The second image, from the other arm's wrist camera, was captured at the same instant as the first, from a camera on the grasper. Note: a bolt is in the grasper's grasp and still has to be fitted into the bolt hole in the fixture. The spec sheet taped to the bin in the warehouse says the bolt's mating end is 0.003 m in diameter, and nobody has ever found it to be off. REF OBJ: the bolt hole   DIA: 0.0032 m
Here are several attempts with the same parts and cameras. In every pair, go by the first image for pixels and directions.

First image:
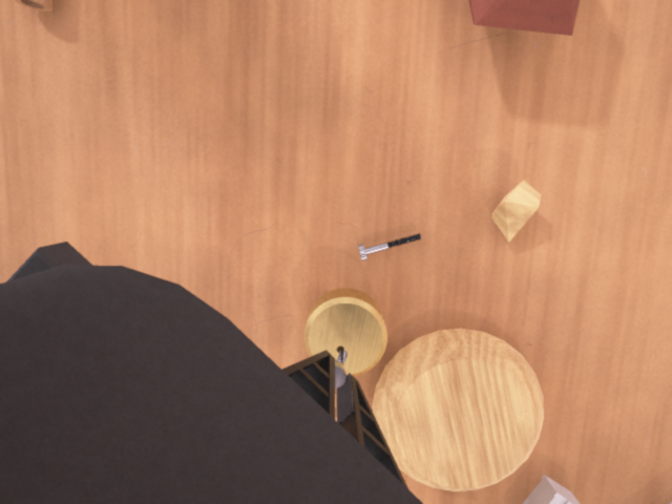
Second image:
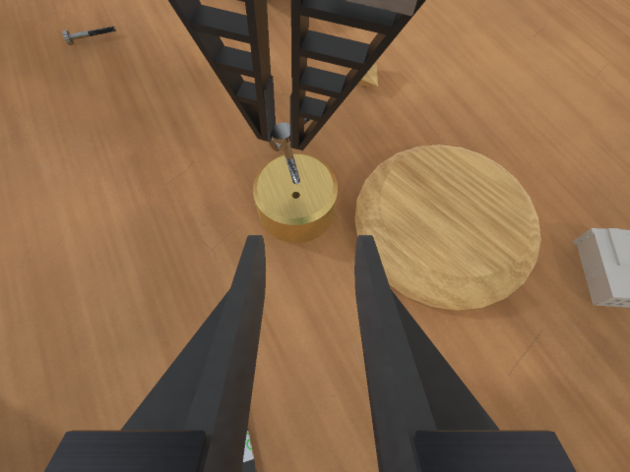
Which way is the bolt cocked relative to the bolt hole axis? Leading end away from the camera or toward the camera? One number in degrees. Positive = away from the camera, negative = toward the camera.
6.6

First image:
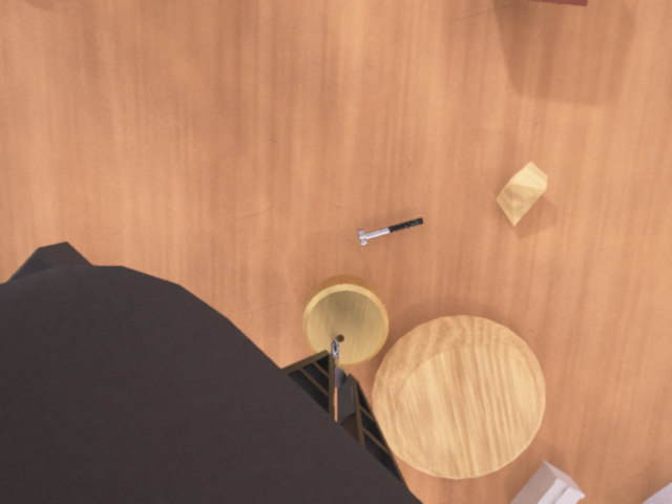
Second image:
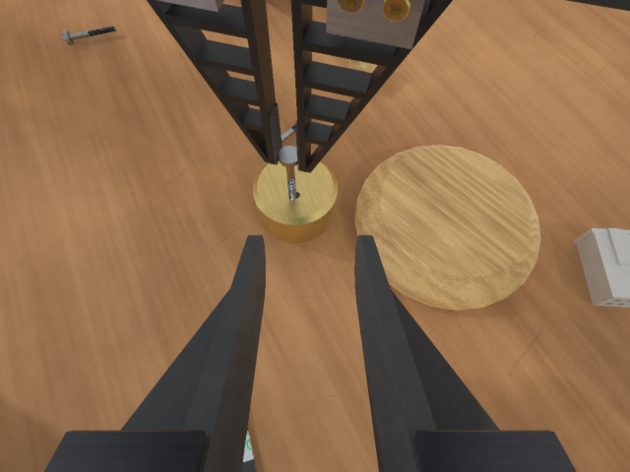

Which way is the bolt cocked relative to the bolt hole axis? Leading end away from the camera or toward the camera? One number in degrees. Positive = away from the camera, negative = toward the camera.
0.0

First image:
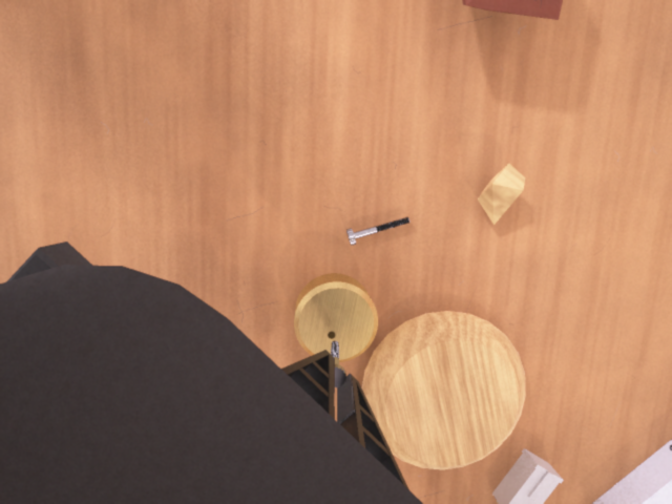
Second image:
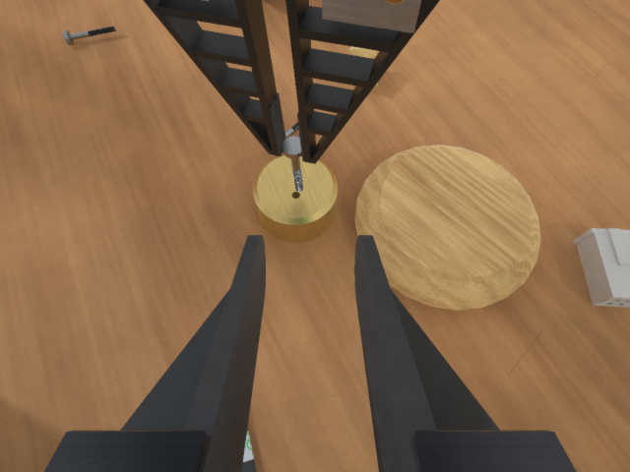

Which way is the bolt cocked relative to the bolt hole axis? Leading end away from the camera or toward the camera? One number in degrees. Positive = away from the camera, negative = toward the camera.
-0.2

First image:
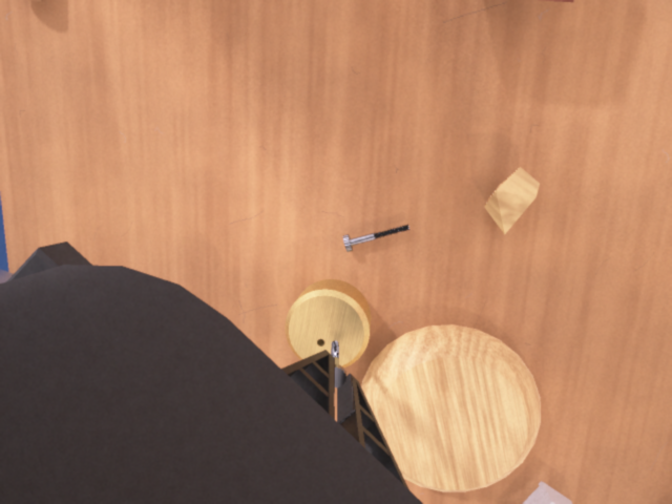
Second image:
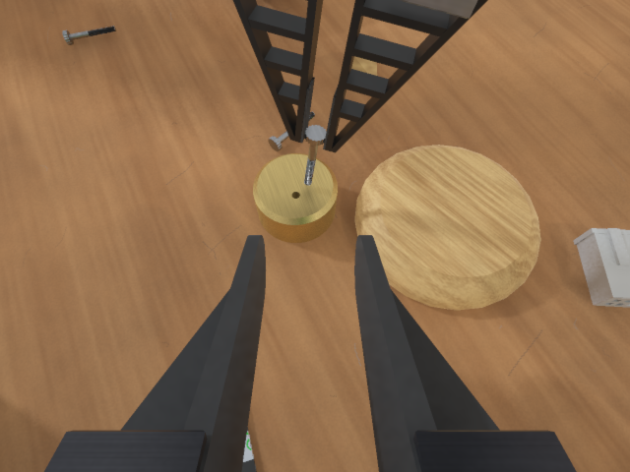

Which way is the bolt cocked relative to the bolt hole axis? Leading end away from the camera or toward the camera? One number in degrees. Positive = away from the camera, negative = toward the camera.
2.7
